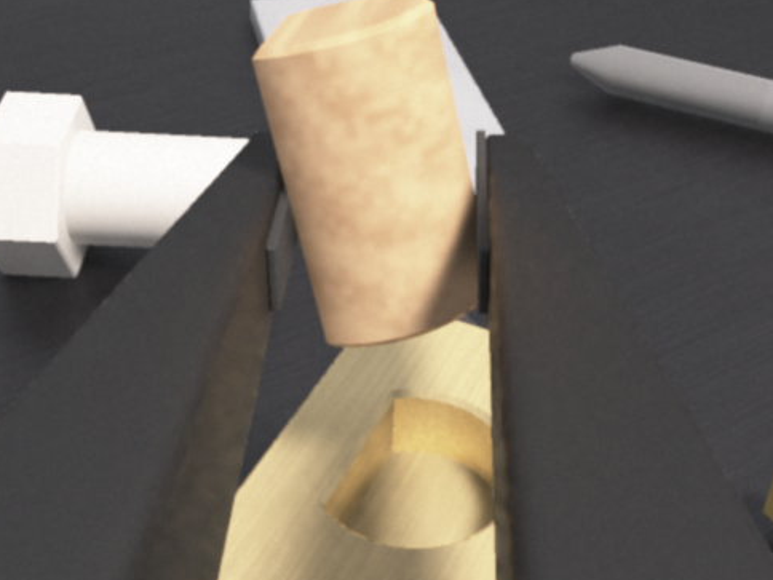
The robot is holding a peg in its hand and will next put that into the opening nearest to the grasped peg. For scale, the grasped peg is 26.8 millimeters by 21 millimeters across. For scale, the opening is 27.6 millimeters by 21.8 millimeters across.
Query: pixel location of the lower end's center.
[395, 303]
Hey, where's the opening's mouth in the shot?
[414, 463]
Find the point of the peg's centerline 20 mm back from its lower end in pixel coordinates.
[360, 161]
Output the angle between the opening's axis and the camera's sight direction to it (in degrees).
43.4
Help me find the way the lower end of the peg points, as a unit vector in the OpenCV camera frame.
[0.21, 0.93, 0.30]
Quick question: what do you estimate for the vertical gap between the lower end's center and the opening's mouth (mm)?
21.6
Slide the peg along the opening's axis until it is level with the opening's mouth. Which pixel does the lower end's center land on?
[389, 421]
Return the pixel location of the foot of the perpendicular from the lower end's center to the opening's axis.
[421, 344]
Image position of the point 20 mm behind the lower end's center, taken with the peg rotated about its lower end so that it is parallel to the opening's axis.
[401, 178]
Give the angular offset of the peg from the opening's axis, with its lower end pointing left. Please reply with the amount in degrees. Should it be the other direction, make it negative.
-15.5
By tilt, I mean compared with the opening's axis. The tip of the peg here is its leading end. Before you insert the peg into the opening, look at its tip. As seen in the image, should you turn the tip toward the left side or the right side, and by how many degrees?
The left side, 15.5 degrees
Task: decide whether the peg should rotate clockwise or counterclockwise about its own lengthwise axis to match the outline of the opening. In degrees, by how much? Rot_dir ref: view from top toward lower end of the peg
21.7° clockwise
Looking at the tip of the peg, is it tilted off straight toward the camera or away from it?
Toward
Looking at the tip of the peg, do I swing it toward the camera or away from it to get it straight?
Away
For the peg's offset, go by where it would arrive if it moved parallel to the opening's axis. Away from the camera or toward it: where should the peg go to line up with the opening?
Toward it
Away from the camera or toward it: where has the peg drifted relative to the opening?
Away from it
